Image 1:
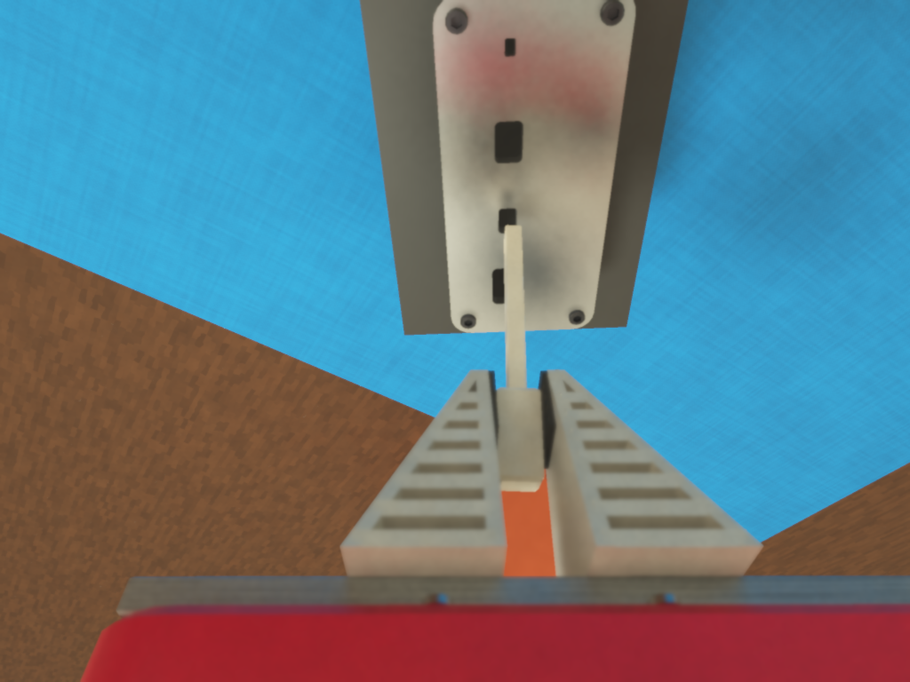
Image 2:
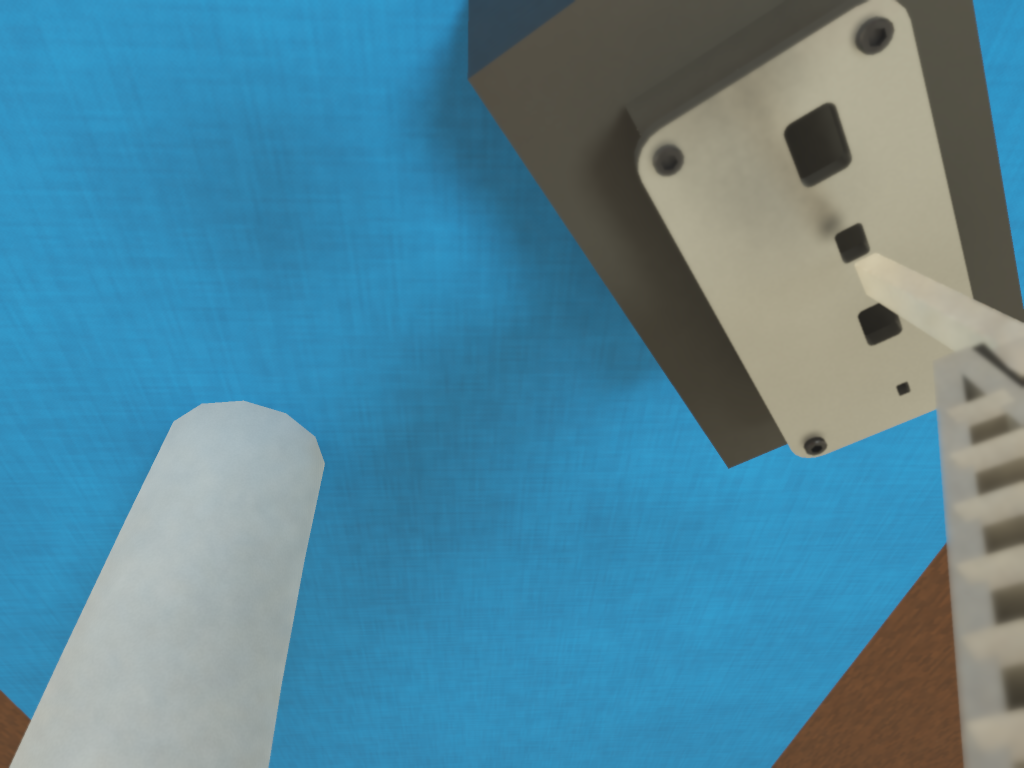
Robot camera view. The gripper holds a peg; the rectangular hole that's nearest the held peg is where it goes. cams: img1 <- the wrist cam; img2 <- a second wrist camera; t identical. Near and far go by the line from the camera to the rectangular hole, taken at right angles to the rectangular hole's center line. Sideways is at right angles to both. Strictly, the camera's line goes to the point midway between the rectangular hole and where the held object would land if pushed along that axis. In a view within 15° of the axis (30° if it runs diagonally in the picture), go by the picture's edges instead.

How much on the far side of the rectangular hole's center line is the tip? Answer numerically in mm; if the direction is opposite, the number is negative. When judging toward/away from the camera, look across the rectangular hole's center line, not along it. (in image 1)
-1.1

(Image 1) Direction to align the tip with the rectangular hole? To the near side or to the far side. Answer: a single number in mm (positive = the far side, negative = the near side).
1.1

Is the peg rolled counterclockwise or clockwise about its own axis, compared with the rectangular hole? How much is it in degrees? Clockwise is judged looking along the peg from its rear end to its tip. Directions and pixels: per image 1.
clockwise, 3°

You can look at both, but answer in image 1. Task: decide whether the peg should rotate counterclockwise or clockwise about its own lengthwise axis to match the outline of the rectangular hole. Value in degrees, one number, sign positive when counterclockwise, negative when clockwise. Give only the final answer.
3
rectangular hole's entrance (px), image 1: (507, 221)
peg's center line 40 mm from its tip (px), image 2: (997, 344)
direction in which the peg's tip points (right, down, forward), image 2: [0.11, -0.37, 0.92]
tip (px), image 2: (872, 274)

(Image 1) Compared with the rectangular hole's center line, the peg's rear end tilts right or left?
left

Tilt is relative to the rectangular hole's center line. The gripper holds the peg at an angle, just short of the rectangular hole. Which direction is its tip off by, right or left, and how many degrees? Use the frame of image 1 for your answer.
Right, 6 degrees
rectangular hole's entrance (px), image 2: (852, 243)
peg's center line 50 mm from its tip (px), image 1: (516, 403)
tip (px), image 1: (512, 233)
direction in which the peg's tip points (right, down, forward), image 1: [0.03, -0.87, 0.49]
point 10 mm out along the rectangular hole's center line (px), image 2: (876, 270)
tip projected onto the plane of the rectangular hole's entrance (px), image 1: (510, 217)
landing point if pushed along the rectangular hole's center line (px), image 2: (850, 249)
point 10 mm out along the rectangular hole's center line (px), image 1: (510, 239)

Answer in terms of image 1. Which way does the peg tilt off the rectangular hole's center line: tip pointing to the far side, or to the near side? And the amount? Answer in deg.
near side, 20°

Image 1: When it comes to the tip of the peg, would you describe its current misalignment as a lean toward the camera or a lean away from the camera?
Toward
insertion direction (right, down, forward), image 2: [-0.04, -0.65, 0.76]

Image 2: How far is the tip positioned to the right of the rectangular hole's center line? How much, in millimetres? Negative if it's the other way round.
-1.0
